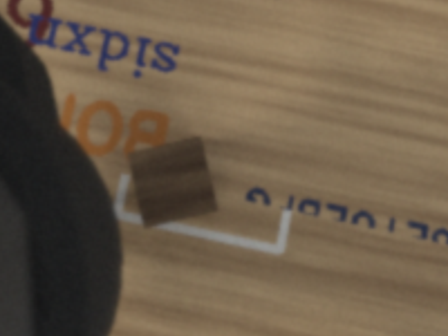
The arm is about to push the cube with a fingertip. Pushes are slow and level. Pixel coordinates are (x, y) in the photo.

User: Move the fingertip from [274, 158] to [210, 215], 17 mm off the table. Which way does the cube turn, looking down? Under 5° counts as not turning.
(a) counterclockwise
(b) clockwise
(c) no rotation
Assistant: b
